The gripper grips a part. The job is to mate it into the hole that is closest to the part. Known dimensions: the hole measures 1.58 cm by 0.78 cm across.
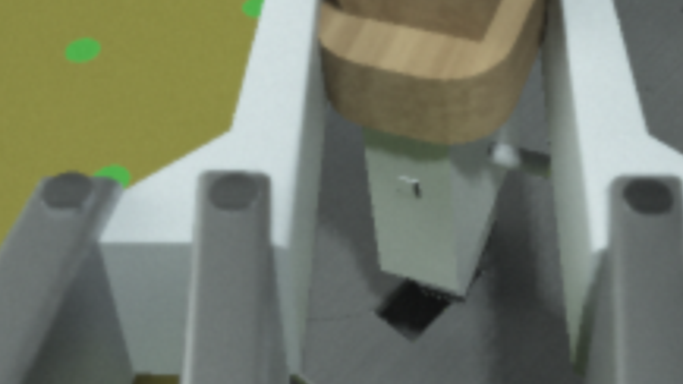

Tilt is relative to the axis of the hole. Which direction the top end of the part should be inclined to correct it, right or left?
It should be inclined to the right.
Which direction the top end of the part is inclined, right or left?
It is inclined to the left.
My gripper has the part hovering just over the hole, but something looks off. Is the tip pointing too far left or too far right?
Too far right.
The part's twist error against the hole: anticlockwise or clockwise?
The twist error is anticlockwise.
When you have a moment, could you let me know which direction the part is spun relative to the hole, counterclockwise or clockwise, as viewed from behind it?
Counterclockwise
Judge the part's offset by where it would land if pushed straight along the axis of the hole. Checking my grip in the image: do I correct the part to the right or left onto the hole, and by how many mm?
Left, 4.6 mm
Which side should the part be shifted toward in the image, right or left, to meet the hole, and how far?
Left, 4.6 mm
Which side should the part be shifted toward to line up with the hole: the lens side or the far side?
the lens side
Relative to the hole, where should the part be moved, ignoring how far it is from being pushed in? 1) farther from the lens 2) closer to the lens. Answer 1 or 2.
2
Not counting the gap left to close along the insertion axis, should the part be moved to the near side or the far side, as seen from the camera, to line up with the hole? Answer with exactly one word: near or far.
near
